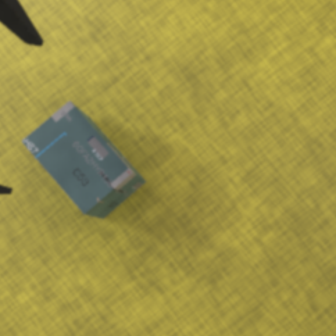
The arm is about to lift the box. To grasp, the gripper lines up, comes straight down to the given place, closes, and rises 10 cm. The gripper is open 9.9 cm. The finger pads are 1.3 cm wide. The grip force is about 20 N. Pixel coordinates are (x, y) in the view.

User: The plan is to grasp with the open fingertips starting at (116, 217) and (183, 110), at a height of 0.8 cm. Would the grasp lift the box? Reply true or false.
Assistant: false
